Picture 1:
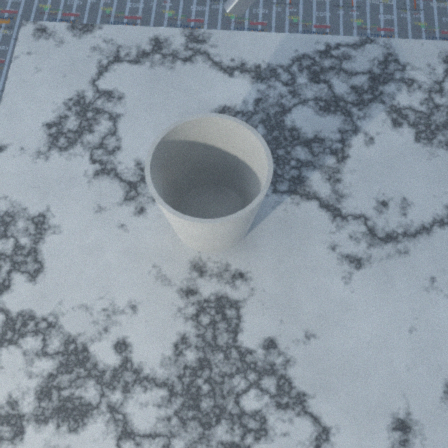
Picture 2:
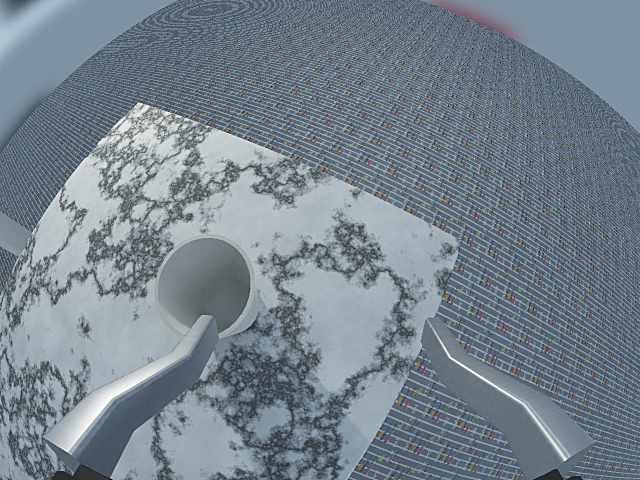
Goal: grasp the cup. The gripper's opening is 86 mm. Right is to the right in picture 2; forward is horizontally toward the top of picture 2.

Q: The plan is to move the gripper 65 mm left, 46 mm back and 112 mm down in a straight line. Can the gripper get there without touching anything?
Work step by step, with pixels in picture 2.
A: Path of the gripper's tip: [320, 334] to [238, 396]
Height above the table: 164 mm to 52 mm
Nothing is in the way.
Answer: Yes
